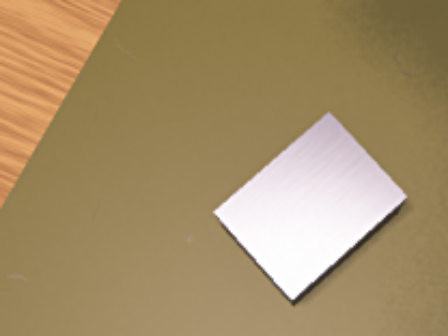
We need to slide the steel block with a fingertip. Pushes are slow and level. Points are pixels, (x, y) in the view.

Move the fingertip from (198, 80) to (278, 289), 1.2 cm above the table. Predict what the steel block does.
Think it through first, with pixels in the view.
In the view, it goes mostly down.
The center of mass is at (310, 213).
The push's line passes left of the center of mass.
Pushing down, left of the center of mass, turns it counterclockwise.
Answer: It slides, and turns counterclockwise by about 55° (seen from above).
